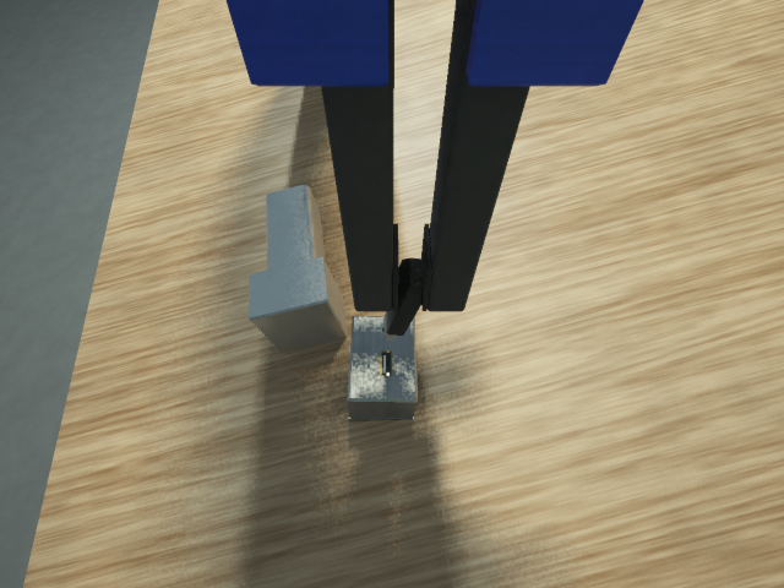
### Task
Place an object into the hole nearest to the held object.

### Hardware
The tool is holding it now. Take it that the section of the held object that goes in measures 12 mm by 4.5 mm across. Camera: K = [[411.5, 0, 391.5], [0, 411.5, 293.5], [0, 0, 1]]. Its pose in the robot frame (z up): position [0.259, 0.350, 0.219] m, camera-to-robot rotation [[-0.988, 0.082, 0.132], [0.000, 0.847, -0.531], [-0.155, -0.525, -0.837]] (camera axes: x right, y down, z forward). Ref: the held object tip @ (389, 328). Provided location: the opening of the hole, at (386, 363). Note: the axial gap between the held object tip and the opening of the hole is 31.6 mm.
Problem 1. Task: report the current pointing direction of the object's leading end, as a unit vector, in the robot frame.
[0.36, -0.02, -0.93]
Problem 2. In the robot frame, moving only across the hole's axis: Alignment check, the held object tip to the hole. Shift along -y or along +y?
+y
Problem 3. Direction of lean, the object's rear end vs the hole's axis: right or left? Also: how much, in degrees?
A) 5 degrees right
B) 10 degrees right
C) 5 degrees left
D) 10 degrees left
B
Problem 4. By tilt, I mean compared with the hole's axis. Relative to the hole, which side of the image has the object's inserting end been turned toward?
Left
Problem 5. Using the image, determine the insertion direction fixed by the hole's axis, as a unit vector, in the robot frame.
[0.20, 0.00, -0.98]
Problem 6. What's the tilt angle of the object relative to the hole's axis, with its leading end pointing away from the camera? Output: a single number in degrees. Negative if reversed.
1
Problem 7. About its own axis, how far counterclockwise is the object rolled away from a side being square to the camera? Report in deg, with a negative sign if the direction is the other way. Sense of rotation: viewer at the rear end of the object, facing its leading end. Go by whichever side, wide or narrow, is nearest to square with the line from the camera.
23
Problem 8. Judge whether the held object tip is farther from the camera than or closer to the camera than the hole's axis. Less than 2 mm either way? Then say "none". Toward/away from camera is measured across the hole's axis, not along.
farther
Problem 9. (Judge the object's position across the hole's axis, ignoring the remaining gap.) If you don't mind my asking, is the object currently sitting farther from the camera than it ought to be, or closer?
farther
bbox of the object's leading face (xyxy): [383, 315, 394, 341]
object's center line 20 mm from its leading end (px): (399, 306)
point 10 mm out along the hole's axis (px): (387, 355)
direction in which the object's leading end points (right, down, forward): [-0.21, 0.50, 0.84]
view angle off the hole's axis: 23 degrees
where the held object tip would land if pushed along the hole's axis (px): (386, 357)
